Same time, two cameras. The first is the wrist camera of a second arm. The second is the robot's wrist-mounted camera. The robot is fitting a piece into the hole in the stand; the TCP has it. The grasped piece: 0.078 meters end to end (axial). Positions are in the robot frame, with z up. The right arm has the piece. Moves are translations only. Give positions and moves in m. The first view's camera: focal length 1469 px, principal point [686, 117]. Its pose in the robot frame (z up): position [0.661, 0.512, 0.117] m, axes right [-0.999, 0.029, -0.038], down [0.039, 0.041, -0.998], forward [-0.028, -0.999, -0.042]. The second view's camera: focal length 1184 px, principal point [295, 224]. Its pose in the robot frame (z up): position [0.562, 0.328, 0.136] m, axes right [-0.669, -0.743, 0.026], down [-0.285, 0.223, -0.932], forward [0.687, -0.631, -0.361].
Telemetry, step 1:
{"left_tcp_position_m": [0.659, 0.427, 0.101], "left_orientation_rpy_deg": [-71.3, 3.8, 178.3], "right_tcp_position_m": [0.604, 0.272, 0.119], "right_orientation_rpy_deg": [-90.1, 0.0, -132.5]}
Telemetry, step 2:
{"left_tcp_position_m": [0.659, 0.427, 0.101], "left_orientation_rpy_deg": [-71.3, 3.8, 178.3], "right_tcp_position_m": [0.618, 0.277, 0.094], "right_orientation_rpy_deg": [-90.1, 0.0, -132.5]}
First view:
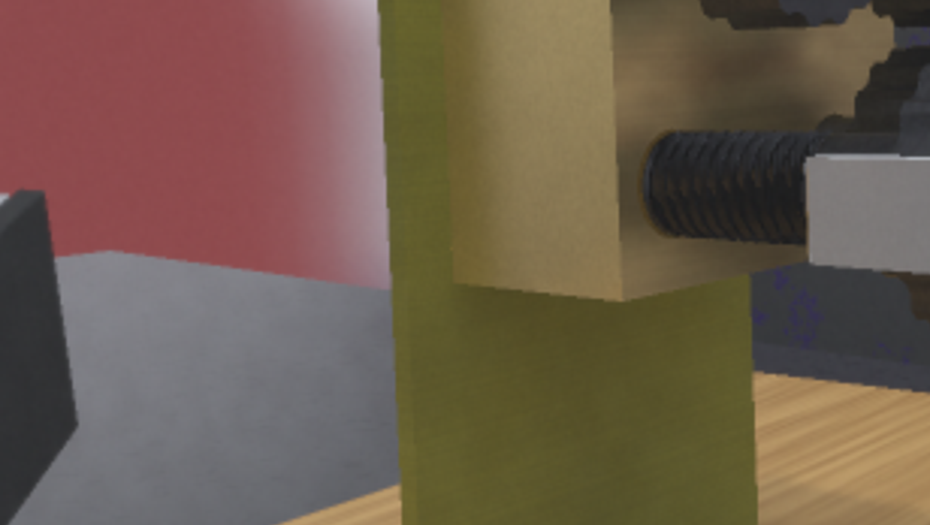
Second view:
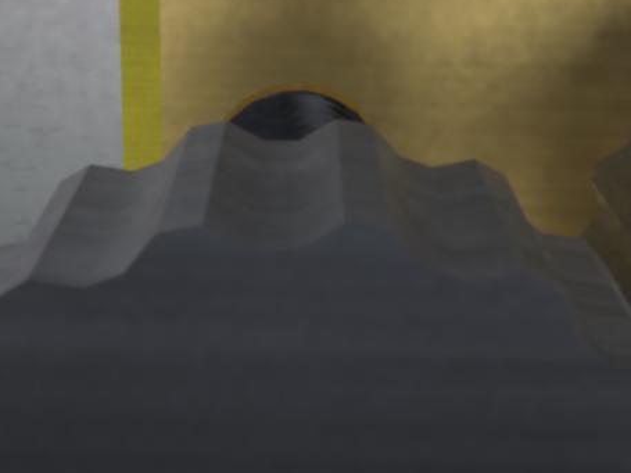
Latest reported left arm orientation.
[-71.3, 3.8, 178.3]
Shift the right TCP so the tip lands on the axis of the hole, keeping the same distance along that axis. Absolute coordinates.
[0.618, 0.277, 0.094]
